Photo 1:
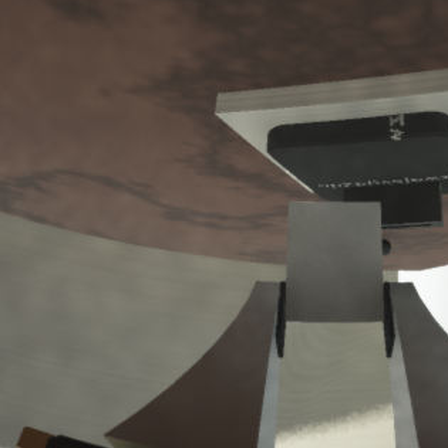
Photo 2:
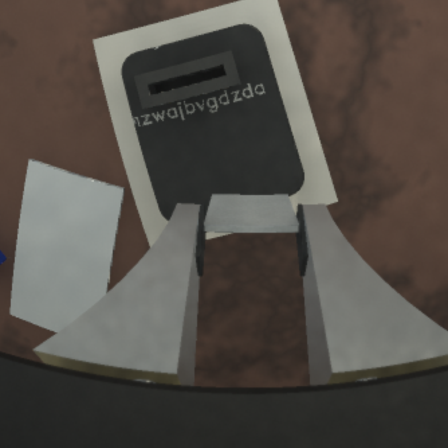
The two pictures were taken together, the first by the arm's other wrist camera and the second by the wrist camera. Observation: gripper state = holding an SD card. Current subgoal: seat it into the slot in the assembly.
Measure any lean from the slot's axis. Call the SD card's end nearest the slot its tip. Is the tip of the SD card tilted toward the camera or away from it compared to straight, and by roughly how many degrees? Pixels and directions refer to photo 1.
Away from the camera, 2°

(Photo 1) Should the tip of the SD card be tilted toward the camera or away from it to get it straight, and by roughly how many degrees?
Toward the camera, 2°

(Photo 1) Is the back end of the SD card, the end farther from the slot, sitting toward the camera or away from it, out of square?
Toward the camera

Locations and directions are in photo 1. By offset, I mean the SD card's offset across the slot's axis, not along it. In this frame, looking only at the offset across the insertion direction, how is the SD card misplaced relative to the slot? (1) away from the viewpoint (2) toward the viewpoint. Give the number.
2

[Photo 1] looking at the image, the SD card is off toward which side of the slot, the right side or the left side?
the left side

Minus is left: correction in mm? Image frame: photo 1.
17.5 mm
